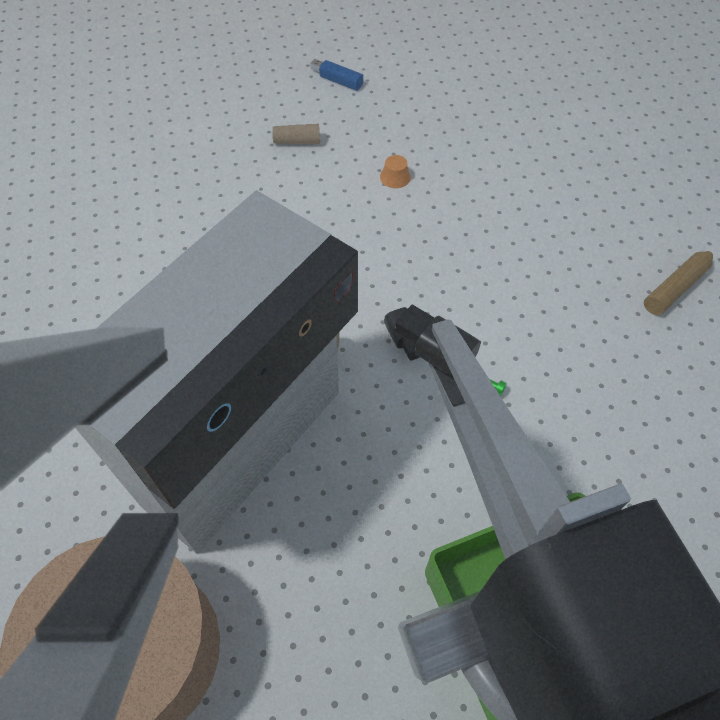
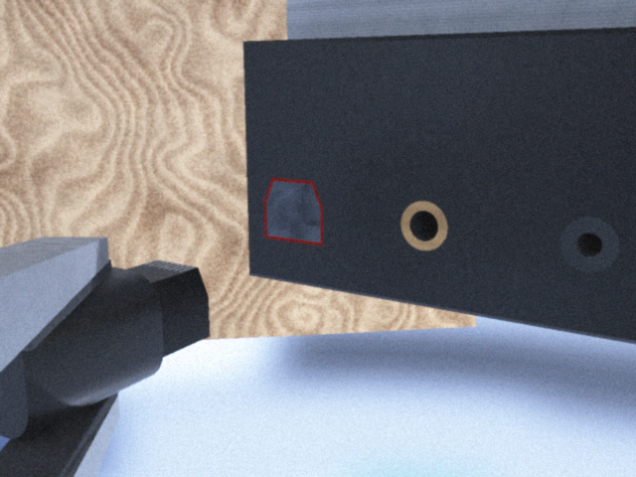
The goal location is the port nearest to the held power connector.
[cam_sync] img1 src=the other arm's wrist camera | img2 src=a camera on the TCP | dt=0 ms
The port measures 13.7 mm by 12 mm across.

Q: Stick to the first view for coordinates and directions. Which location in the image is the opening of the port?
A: [343, 288]

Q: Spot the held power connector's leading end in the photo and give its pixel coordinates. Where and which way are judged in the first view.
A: [402, 319]

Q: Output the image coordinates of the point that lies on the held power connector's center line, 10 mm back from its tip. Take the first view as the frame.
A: [420, 330]

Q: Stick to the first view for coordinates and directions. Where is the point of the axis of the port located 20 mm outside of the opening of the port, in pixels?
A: [375, 308]

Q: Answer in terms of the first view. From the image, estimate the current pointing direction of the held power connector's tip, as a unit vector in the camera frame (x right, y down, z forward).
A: [-0.80, -0.52, 0.31]

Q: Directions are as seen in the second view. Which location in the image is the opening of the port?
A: [292, 210]

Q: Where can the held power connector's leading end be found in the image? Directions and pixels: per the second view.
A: [179, 296]

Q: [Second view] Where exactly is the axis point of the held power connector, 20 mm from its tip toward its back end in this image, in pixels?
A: [84, 331]

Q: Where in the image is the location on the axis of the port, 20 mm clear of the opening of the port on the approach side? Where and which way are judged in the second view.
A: [232, 227]

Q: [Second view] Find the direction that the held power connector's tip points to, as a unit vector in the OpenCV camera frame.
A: [0.54, -0.19, 0.82]

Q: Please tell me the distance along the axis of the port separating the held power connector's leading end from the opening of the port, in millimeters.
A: 37.3

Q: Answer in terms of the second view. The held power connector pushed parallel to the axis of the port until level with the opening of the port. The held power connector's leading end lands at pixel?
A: [303, 251]

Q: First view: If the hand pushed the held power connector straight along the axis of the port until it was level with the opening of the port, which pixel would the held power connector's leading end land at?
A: [340, 281]

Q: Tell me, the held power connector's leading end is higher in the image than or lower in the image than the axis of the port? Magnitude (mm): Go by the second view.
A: 8.7 mm lower

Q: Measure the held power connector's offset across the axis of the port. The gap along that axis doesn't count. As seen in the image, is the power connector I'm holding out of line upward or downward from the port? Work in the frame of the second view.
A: downward

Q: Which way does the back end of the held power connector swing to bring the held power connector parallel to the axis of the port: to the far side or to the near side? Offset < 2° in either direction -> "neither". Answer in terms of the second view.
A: neither
